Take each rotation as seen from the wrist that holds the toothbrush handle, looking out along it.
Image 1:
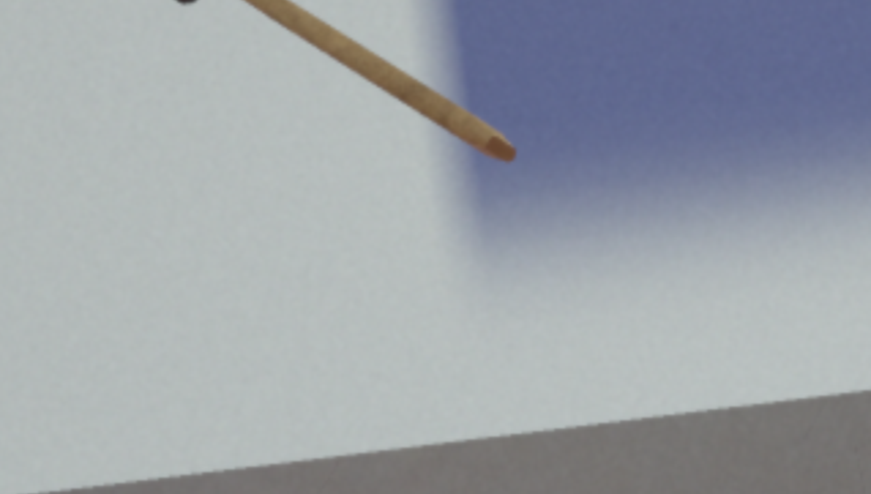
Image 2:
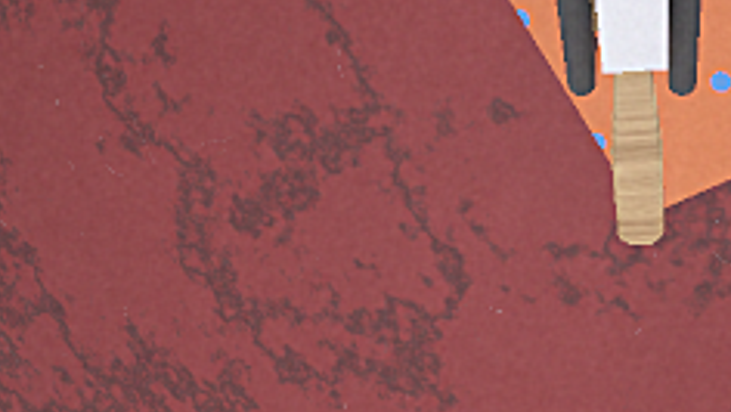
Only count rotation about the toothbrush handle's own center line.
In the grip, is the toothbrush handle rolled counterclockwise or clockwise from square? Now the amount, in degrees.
Counterclockwise, 4 degrees

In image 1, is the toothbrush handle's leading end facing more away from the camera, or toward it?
Toward

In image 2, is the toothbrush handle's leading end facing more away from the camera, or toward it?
Away
